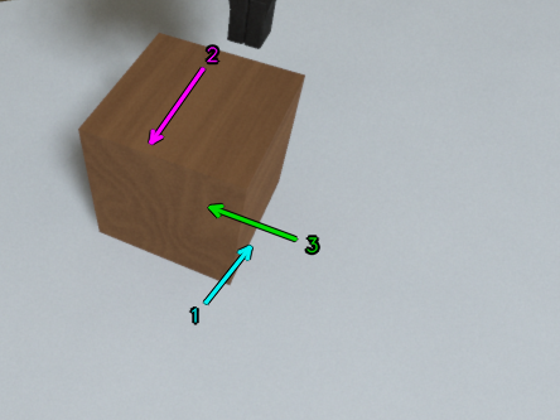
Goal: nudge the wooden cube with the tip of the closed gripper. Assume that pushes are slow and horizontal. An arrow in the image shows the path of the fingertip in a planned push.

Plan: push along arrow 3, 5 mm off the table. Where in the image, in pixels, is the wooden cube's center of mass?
(194, 159)

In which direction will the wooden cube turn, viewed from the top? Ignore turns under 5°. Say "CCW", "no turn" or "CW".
no turn
